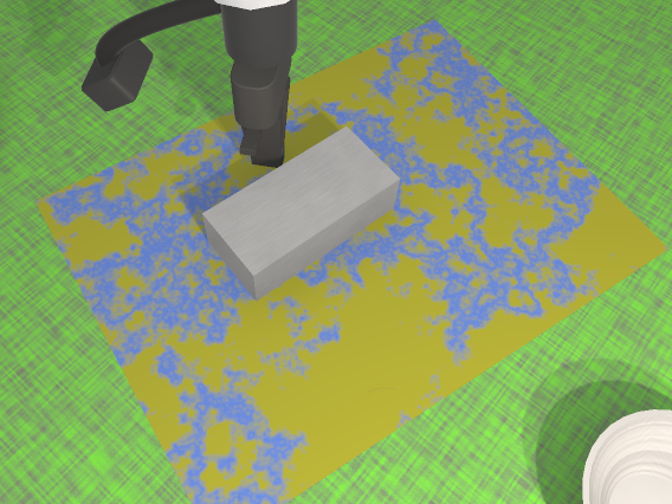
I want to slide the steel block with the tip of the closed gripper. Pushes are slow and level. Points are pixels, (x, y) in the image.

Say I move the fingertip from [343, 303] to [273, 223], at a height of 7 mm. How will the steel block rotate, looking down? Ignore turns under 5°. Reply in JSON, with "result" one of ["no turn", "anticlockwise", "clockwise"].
{"result": "clockwise"}
